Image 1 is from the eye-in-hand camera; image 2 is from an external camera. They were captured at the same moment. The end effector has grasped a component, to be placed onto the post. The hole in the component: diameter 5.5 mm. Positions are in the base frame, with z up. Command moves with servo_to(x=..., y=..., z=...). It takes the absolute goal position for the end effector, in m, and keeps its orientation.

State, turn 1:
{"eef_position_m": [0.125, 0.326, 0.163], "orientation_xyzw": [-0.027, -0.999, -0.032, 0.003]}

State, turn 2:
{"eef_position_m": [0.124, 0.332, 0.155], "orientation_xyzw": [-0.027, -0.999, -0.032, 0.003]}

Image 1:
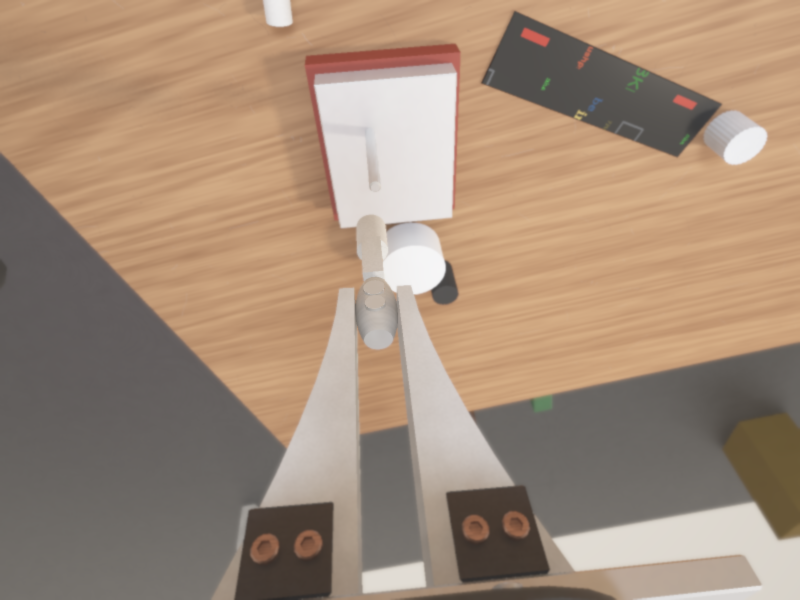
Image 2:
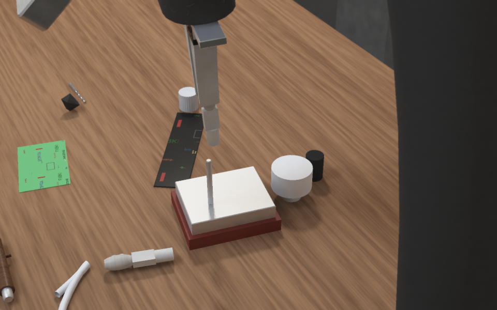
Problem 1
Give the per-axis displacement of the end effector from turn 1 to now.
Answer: [-0.001, 0.006, -0.008]
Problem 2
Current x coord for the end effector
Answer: 0.124 m
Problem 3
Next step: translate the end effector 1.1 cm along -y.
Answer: servo_to(x=0.124, y=0.321, z=0.155)
